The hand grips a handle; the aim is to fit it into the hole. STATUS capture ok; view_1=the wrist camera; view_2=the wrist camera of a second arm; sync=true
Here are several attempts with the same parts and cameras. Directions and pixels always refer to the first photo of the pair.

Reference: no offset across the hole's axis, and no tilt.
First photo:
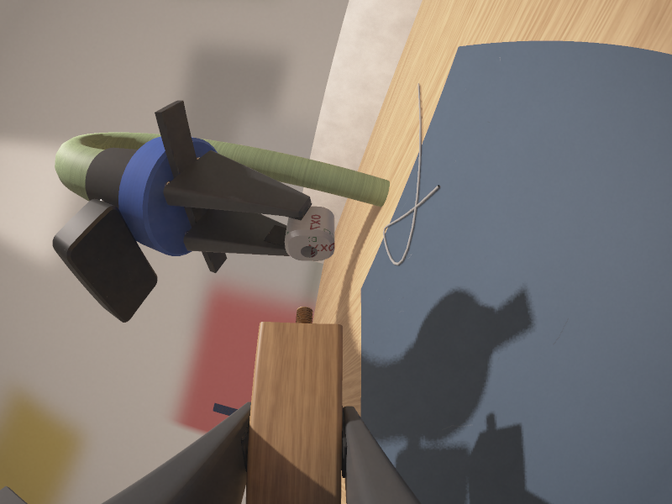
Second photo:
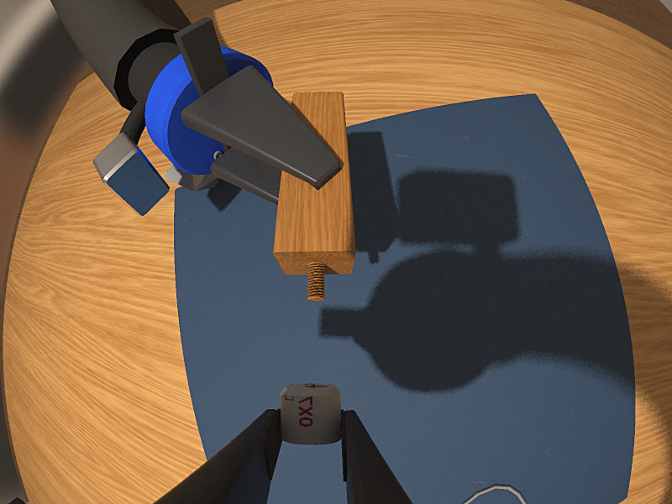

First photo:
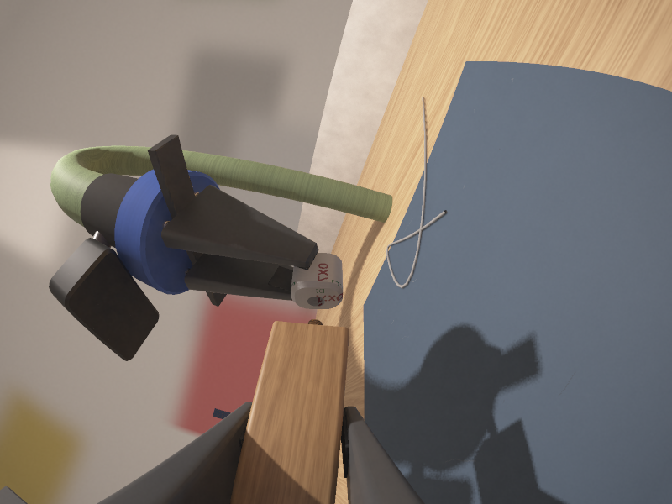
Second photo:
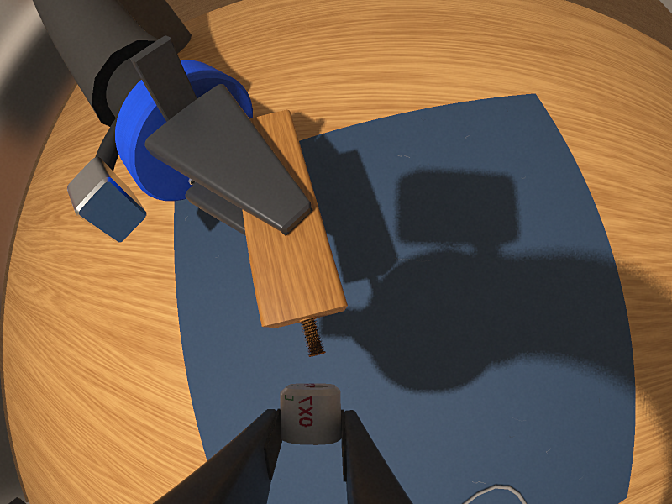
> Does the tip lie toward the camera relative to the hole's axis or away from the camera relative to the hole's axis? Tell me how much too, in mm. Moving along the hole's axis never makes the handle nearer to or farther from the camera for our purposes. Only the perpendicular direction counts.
0 mm

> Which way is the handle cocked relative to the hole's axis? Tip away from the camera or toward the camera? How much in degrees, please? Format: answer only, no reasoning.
away, 14°

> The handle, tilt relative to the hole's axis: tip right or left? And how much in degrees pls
right, 5°

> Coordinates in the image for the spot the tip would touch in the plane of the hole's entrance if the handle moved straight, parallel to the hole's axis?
(316, 301)

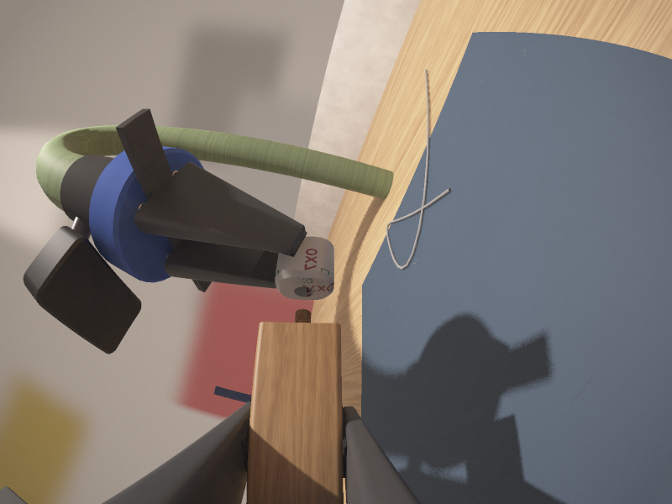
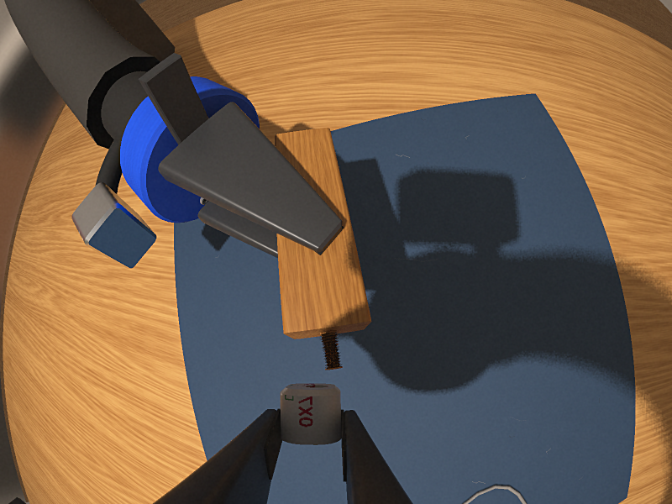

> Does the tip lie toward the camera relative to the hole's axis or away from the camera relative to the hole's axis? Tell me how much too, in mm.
away, 6 mm

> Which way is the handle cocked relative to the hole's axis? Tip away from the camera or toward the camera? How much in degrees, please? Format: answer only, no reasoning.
away, 8°

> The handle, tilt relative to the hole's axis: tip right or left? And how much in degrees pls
0°

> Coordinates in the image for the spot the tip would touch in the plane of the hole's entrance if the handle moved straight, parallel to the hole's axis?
(304, 299)
